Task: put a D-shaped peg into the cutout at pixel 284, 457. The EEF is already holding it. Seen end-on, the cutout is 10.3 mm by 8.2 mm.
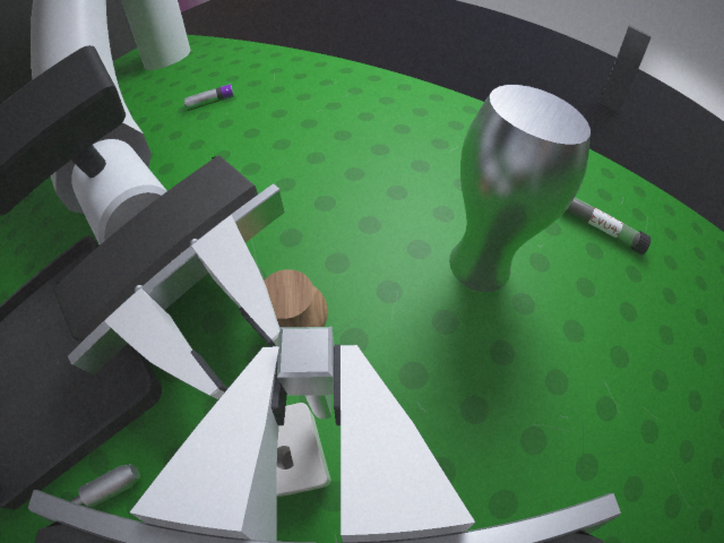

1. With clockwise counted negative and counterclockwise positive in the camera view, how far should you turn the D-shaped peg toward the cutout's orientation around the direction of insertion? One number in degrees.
+13°
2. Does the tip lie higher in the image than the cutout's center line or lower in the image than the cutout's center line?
Higher
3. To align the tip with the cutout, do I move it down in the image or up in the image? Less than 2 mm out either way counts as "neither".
Down
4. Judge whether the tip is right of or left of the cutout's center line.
Right
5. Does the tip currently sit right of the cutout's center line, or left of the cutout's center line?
Right
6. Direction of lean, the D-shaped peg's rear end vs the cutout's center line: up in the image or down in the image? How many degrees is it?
1° up
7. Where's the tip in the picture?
(324, 407)
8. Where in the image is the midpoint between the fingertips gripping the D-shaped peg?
(311, 355)
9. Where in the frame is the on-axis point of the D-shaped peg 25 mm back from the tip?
(317, 389)
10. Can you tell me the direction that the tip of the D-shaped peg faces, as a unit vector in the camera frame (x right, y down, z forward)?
[-0.02, 0.57, 0.82]
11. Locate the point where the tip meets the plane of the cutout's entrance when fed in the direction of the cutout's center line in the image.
(327, 413)
